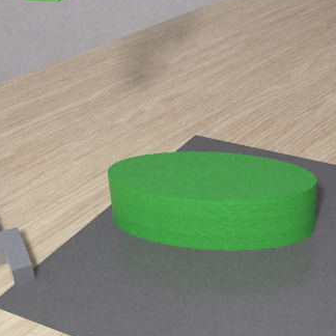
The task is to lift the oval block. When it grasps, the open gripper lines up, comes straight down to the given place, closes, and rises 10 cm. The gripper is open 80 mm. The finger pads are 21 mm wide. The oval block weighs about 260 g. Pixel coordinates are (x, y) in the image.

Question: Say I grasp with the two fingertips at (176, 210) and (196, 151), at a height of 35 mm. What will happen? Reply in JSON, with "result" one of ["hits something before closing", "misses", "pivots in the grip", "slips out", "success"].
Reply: {"result": "success"}
